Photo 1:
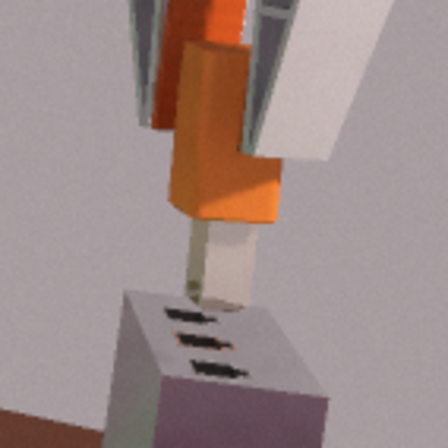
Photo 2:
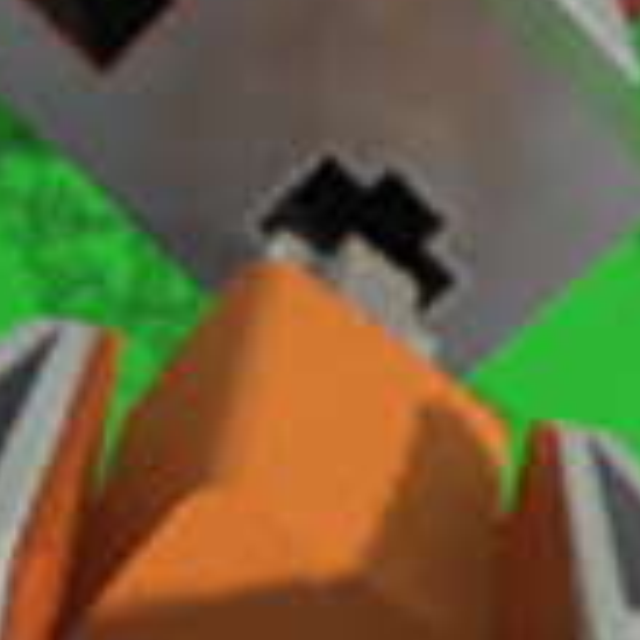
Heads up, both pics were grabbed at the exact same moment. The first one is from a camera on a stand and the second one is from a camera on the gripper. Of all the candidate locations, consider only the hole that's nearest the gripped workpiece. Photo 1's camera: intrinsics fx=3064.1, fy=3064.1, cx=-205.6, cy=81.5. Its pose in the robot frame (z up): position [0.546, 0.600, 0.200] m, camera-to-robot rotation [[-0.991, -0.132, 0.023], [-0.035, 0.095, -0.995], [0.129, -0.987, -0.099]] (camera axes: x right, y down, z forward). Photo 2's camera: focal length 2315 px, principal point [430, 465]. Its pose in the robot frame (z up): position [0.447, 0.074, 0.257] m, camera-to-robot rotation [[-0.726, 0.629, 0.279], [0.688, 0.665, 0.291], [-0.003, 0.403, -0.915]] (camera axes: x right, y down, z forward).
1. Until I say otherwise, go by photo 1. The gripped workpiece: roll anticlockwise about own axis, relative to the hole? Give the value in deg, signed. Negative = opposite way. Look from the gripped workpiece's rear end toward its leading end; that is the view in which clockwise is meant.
+8.2
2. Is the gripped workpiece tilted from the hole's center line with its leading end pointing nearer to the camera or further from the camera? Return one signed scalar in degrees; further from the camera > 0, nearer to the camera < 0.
+1.3
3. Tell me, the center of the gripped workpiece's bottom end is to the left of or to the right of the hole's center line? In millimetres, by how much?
left, 1.8 mm
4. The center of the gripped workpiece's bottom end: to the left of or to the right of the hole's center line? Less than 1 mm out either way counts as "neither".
left
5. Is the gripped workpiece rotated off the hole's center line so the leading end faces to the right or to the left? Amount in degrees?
right, 2.6 deg
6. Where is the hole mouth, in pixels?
[213, 369]
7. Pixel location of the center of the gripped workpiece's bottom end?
[212, 304]
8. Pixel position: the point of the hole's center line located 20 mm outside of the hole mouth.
[231, 248]
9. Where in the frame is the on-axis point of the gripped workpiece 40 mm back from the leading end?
[236, 60]
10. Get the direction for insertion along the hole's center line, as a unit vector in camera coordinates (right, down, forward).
[-0.13, 0.99, 0.10]
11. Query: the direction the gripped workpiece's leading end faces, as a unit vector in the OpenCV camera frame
[-0.08, 0.99, 0.12]
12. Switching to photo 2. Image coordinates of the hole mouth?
[357, 252]
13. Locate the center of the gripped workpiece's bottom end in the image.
[329, 324]
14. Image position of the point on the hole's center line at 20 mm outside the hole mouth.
[346, 363]
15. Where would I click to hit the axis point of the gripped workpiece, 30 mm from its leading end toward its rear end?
[290, 559]
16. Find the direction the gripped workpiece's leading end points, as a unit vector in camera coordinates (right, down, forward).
[0.03, -0.44, 0.90]
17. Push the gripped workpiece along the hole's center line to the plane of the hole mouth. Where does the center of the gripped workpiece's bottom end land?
[336, 268]
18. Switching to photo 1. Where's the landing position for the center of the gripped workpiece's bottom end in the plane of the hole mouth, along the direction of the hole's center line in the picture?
[203, 368]
